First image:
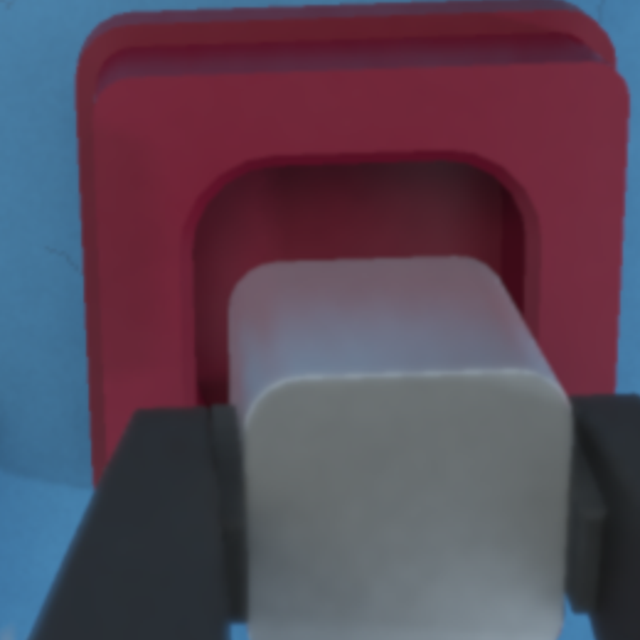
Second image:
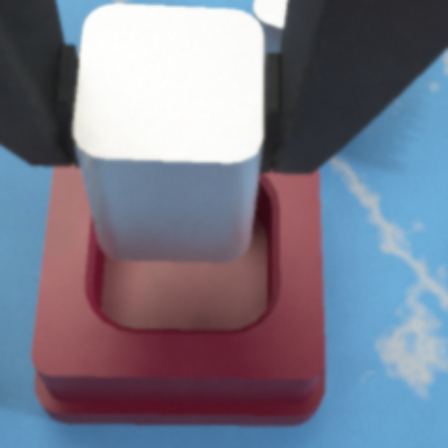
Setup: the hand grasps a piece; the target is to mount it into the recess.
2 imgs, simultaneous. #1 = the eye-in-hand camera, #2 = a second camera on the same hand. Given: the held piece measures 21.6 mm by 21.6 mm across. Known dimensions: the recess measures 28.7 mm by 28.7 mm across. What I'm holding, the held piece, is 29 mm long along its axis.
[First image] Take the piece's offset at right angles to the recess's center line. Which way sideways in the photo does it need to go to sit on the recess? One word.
right

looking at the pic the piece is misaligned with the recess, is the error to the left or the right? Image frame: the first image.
to the left
